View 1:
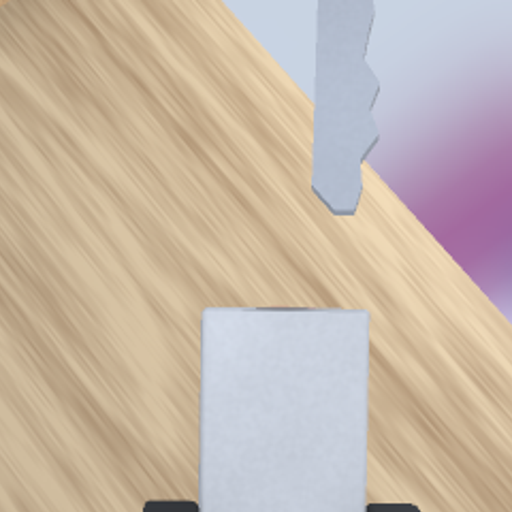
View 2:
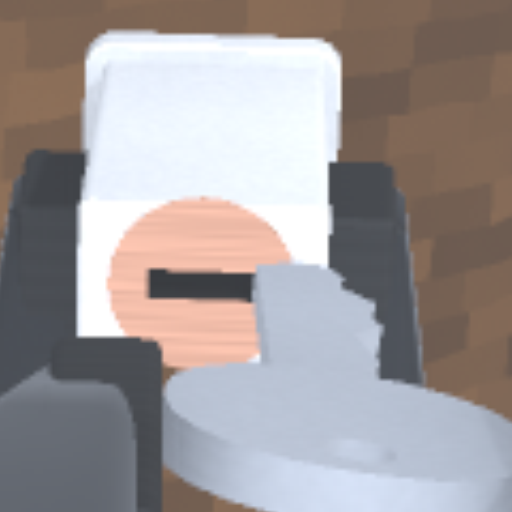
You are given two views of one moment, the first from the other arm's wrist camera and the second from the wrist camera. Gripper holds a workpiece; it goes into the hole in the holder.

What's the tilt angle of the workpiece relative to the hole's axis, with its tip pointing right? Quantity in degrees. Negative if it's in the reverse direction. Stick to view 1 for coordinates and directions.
-1

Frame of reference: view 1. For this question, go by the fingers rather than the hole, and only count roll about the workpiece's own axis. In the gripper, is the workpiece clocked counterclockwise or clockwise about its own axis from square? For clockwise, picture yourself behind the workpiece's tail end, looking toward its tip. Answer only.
clockwise

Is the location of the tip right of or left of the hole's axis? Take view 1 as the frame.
right

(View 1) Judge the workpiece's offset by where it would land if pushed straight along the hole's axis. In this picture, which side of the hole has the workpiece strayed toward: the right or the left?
It has strayed toward the right.

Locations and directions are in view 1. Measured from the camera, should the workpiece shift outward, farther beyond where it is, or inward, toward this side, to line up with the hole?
Inward

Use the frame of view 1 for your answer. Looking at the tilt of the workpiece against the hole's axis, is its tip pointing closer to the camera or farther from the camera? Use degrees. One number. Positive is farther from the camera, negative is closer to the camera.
-10

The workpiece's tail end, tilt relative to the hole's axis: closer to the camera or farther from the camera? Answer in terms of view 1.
farther
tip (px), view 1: [344, 212]
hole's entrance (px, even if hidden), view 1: [282, 313]
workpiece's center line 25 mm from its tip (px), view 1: [350, 7]
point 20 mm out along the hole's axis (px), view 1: [285, 131]
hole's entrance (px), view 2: [201, 285]
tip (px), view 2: [309, 278]
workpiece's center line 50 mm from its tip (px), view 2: [357, 498]
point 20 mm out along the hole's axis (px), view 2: [194, 404]
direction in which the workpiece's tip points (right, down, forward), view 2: [0.02, -0.24, 0.97]
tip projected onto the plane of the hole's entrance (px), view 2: [307, 211]
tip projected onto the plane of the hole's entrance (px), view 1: [342, 319]

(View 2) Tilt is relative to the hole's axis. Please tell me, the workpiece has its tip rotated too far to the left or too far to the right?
Too far to the left.

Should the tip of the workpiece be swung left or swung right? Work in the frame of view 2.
It should be swung right.
